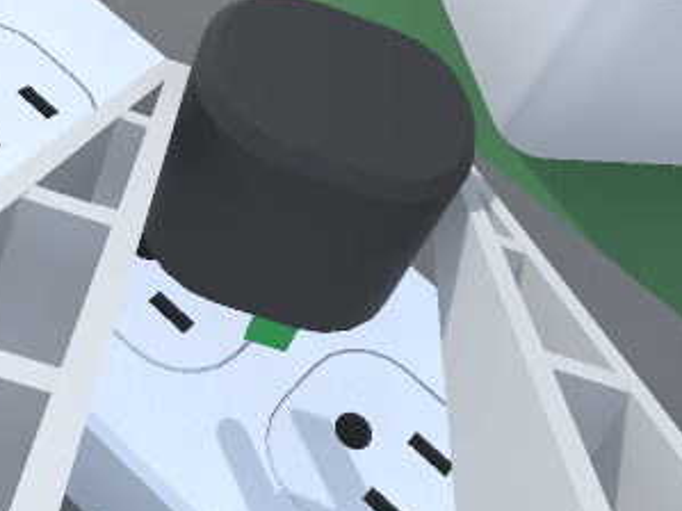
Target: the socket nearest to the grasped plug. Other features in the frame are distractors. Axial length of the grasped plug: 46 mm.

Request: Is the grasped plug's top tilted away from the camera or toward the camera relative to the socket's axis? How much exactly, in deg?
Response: Away, 1°

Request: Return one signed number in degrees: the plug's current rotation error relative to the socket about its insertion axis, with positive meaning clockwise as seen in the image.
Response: -29

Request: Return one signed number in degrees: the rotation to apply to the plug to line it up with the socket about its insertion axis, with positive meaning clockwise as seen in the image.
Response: 29

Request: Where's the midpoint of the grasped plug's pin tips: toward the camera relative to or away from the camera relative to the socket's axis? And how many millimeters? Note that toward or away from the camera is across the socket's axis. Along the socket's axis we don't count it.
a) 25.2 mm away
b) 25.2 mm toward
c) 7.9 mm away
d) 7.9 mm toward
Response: d

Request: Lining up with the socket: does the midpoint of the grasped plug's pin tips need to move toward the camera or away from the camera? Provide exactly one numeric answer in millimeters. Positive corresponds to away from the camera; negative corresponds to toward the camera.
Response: +7.9

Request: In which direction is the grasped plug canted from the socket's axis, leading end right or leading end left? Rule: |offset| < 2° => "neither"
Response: neither

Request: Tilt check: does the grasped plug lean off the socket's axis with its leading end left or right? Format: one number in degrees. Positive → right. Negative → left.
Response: +1
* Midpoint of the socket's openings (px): (174, 268)
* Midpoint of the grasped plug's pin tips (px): (239, 297)
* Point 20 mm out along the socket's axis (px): (209, 191)
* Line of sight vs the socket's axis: 37°
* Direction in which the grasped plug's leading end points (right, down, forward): [-0.33, 0.68, 0.65]

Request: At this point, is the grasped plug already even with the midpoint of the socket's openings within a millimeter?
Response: No
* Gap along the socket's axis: 11.0 mm
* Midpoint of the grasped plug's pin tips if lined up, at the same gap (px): (193, 227)
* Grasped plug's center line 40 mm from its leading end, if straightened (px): (334, 119)
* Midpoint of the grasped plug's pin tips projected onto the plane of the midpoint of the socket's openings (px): (217, 336)
